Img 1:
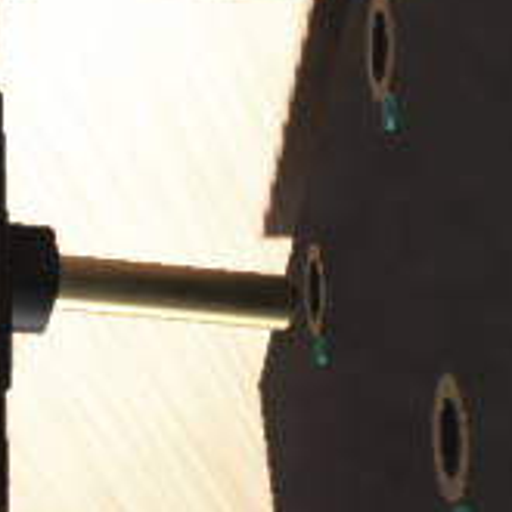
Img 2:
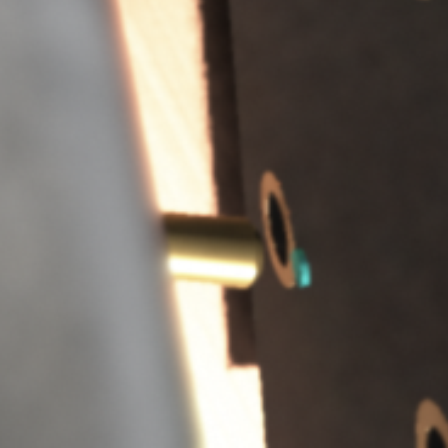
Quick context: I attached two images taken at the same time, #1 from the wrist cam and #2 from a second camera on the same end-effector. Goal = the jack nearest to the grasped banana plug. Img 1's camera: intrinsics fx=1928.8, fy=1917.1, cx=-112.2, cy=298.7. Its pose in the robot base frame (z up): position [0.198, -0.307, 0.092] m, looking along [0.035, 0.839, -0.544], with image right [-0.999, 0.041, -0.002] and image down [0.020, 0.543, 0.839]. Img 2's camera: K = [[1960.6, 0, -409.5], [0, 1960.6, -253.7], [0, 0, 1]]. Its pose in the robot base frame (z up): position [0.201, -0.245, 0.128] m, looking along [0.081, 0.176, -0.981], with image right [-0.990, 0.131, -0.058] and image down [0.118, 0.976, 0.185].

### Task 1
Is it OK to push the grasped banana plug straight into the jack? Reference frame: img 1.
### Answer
No. Tilt the grasped banana plug's rear end 6.2 degrees down in the image and 10.4 degrees away from the camera, pivoting on its tip. Move the grasped banana plug 0.9 mm up in the image and 0.9 mm toward the camera. Then guide it straight in.
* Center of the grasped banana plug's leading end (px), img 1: (291, 303)
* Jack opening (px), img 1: (314, 290)
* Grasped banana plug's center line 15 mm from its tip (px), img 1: (86, 284)
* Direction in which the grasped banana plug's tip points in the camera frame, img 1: [0.99, 0.09, 0.14]
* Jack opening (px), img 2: (278, 229)
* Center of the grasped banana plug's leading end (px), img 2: (255, 253)
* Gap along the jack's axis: 1.5 mm
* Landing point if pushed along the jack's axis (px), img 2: (281, 251)
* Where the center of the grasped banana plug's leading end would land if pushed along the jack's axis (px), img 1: (312, 302)
